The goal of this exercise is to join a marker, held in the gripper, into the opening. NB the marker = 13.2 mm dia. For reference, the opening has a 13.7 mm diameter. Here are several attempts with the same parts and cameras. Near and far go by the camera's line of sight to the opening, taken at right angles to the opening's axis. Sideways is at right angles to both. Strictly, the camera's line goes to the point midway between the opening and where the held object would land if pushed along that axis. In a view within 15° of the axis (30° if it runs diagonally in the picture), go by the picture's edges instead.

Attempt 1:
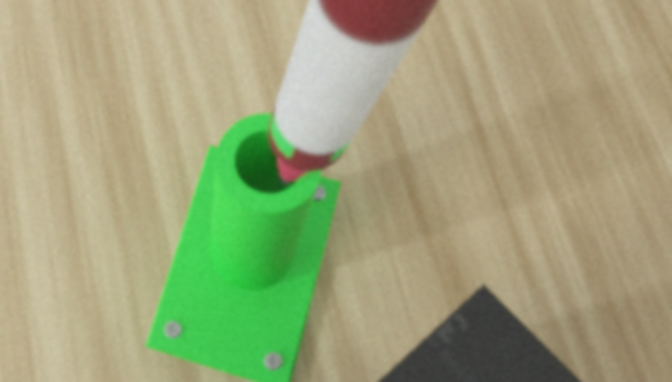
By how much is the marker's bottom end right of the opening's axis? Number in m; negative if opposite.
+0.0041
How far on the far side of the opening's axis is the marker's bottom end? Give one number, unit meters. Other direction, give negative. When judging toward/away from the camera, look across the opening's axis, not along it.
-0.0034

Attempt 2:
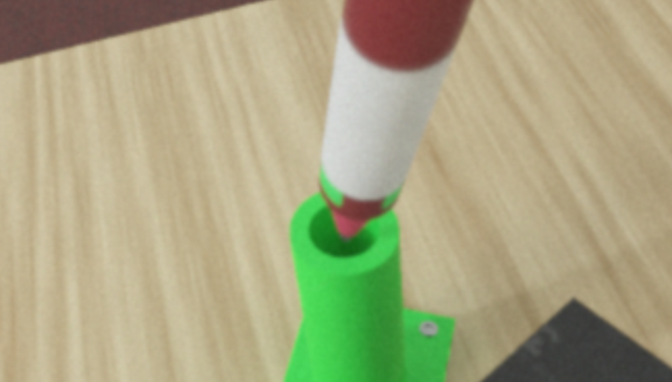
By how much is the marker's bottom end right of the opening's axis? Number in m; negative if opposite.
+0.0001
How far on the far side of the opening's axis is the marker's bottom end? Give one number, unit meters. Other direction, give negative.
-0.0024

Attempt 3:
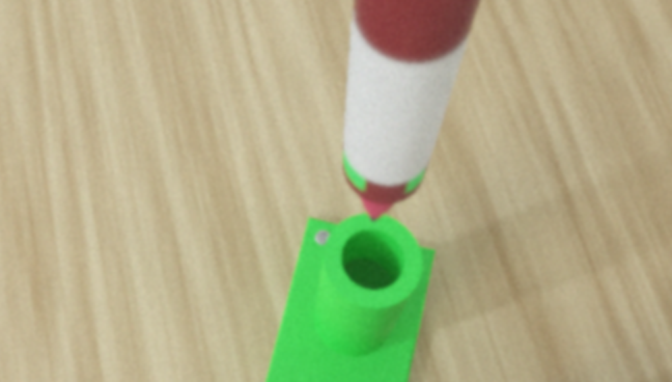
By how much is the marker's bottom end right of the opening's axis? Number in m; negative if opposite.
-0.0022

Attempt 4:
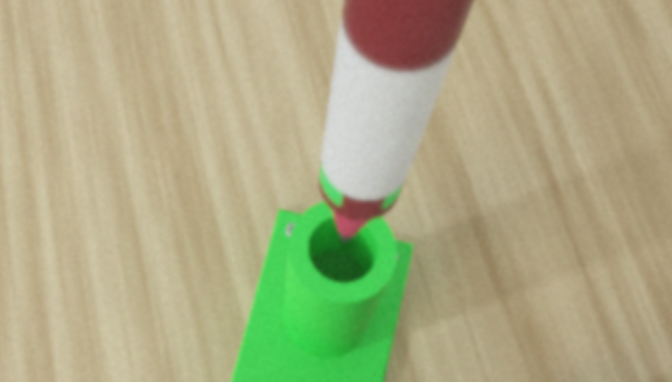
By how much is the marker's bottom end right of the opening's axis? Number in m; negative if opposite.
0.0000
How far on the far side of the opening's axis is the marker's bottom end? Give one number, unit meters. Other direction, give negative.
0.0000

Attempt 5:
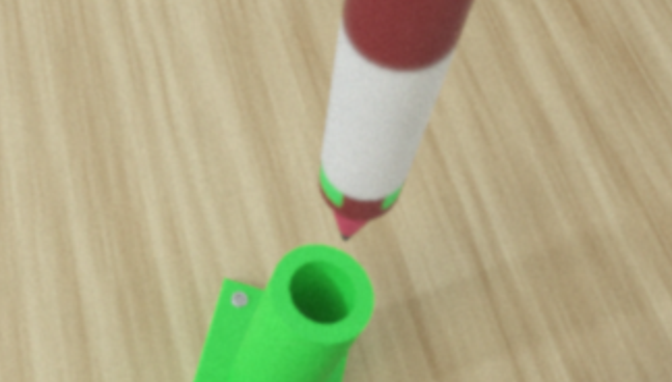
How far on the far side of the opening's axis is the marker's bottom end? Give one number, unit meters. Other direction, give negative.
+0.0050

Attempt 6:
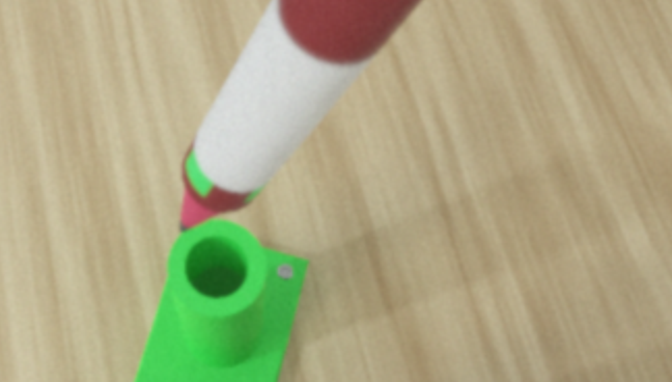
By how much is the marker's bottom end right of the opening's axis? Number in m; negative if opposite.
-0.0057
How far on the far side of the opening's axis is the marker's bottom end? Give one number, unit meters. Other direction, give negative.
+0.0012

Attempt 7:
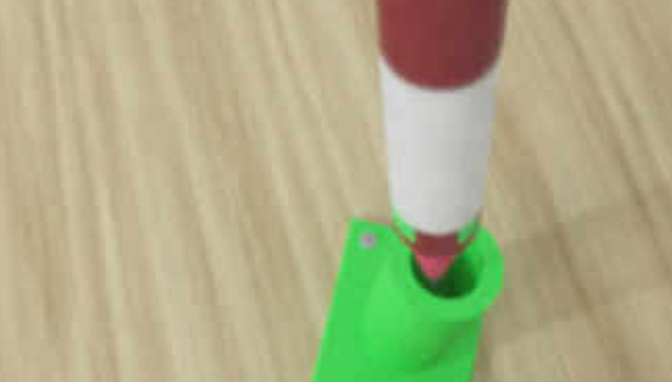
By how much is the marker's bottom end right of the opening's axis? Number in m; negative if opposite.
-0.0032
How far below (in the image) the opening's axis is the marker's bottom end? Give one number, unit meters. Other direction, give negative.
+0.0038
